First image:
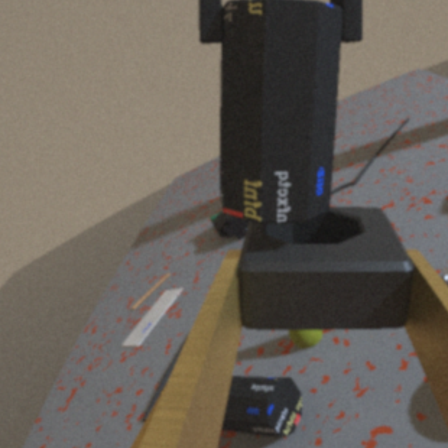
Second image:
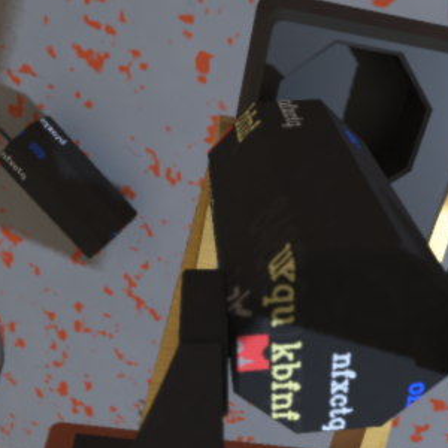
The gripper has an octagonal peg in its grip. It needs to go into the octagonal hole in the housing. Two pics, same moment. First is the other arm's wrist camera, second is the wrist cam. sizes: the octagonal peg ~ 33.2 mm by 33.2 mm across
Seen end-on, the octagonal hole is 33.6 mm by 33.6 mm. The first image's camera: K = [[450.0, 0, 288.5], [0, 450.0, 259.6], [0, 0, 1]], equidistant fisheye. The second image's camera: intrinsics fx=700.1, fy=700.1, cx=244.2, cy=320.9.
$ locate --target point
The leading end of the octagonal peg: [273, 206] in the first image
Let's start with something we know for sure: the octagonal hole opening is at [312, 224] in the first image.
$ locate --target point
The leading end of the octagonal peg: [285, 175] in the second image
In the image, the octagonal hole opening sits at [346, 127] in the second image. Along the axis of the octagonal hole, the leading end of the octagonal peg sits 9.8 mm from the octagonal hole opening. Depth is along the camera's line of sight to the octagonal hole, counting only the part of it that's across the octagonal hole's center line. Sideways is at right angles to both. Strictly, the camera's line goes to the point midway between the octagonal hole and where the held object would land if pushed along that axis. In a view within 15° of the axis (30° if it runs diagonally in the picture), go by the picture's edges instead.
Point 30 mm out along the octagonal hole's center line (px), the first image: [313, 138]
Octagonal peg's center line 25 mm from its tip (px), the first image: [276, 128]
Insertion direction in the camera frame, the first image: [0.01, 0.91, 0.42]
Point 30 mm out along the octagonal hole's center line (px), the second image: [373, 181]
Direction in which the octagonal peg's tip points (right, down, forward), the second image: [-0.09, -0.57, 0.81]
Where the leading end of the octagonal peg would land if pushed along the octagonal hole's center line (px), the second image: [281, 158]
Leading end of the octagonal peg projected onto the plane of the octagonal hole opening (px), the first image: [274, 234]
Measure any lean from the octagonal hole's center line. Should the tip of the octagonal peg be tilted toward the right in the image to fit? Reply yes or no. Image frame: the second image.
yes
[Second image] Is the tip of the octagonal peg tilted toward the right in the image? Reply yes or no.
no
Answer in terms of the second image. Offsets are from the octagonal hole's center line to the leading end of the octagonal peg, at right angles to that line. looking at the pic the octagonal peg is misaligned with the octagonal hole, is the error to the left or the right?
to the left
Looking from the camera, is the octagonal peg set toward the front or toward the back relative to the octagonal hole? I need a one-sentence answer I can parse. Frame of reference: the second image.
It is set toward the back.
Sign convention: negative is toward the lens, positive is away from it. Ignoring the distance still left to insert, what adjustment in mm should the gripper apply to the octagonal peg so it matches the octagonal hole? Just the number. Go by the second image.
-1.1
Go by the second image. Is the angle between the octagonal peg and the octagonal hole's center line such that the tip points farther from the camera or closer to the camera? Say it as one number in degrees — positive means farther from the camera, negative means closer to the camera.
-2
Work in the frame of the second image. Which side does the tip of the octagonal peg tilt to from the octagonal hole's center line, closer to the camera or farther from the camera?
Closer
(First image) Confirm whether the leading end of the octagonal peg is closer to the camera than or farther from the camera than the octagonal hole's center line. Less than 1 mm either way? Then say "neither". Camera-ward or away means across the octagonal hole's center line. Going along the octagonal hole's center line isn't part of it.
Closer
